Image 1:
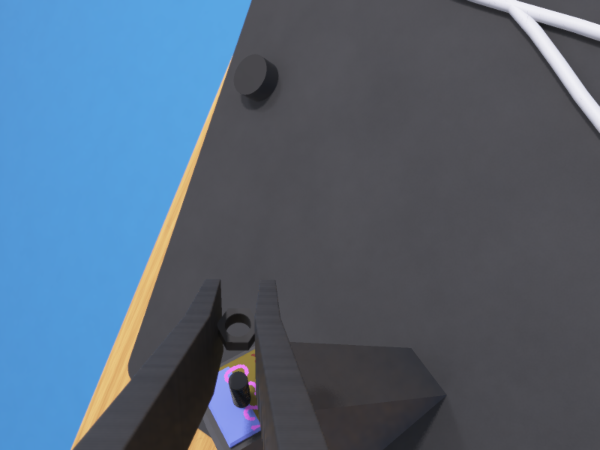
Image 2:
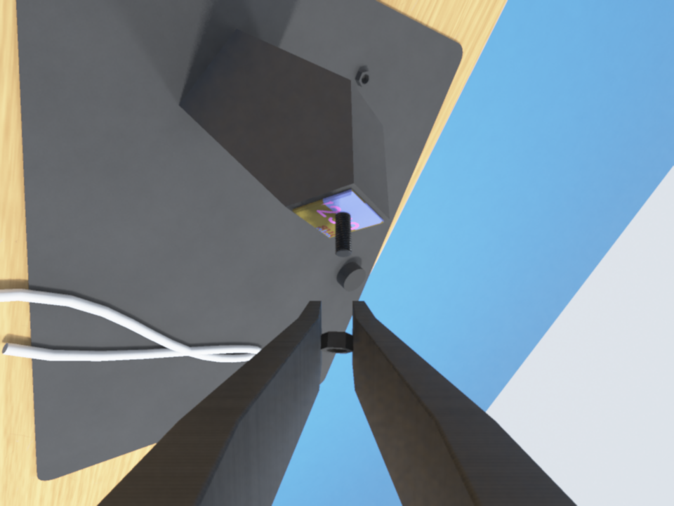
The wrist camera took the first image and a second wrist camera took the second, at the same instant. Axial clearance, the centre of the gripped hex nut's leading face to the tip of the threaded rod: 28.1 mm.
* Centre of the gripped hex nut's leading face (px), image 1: (238, 334)
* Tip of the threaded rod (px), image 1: (237, 380)
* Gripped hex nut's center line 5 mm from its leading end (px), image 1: (238, 325)
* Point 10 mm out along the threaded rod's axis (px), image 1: (235, 366)
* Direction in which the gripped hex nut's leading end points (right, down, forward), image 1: [-0.06, 0.59, 0.80]
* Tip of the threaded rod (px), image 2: (343, 253)
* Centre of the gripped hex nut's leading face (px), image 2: (337, 334)
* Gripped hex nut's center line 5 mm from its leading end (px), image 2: (336, 350)
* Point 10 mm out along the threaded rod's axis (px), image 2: (344, 280)
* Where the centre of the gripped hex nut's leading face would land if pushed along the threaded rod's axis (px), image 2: (336, 255)
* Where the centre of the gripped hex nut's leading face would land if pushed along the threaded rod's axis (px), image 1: (246, 377)
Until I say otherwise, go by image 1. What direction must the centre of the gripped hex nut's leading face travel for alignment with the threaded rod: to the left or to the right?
Left
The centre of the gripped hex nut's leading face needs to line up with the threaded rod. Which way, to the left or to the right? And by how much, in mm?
Left, 2.5 mm
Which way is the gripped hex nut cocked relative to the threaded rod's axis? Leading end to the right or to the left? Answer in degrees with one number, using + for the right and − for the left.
-2.8
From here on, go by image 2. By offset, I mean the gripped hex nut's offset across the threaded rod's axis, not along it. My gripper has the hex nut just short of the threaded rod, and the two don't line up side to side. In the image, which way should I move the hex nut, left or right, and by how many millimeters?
Right, 2.4 mm
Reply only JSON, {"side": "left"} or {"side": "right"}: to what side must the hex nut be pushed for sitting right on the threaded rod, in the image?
{"side": "right"}
